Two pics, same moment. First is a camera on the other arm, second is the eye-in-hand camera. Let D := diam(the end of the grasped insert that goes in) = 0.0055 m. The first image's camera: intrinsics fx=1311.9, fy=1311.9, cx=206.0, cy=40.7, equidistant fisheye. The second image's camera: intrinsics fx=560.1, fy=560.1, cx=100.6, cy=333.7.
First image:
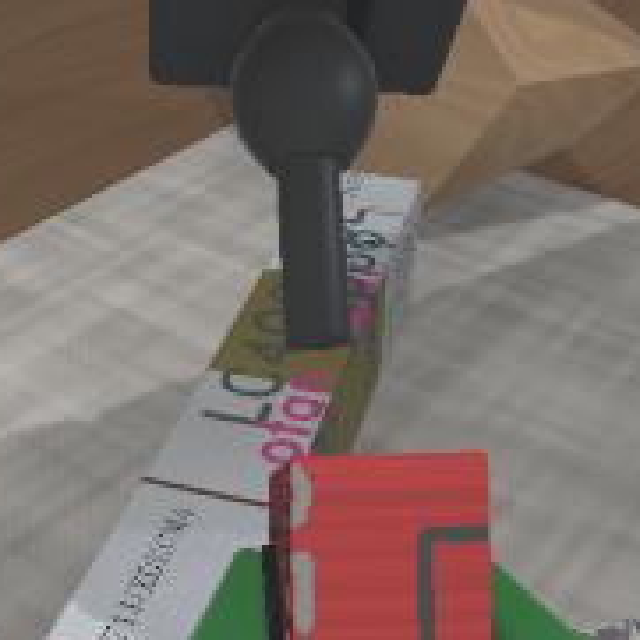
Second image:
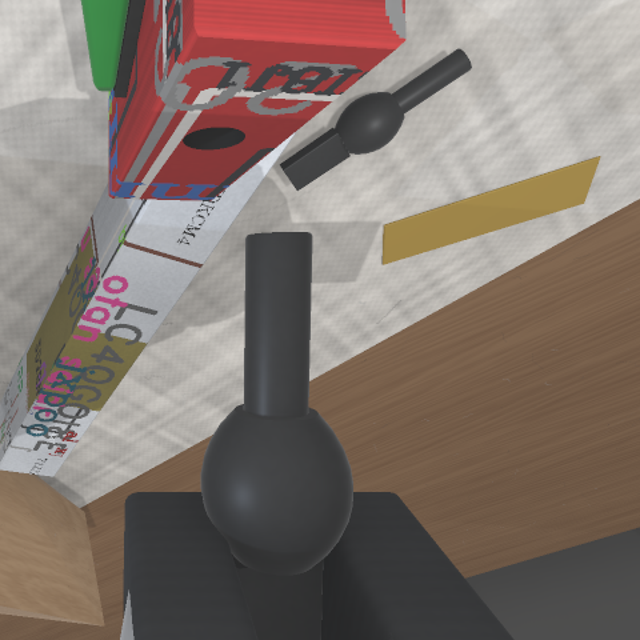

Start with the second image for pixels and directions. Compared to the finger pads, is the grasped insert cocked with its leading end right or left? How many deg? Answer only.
Left, 1°
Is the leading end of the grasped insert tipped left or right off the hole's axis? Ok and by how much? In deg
Right, 1°
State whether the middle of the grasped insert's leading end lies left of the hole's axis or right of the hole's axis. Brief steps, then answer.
Leading end at (278,234), hole at (213,139)
Gap along the axis ≈ 9.7 mm
Pushed straight in, it lands at (277,122)
Its miss has a component of 64.0 px right
Scale that way ≈ 11.57 px/mm
Offset = 64.0 / 11.57 = 5.5 mm
=> Right
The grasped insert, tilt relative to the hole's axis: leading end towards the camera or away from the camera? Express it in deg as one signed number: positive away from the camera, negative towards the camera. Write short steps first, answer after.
If it were straight, the grasped insert would be seen about 79° from end-on
It's seen about 86° from end-on
Its back end leans 86 - 79 = 7° away from the camera, so its leading end points towards the camera
=> -7
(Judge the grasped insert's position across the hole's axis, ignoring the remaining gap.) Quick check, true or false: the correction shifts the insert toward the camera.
False
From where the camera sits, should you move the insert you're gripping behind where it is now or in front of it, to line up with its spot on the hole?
Behind
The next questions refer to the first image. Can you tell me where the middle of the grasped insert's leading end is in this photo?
(317,342)
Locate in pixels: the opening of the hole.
(366,462)
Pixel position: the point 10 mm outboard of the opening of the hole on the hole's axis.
(363,344)
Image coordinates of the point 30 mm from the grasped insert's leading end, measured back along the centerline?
(299,16)
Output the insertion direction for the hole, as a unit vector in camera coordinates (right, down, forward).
[0.00, 0.94, -0.35]
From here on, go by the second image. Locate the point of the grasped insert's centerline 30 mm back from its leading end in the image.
(272,567)
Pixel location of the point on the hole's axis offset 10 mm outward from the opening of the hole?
(214,246)
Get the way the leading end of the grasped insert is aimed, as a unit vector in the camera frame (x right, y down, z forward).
[-0.01, -1.00, -0.10]
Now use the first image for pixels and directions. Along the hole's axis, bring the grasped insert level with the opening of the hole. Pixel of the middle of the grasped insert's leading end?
(319,461)
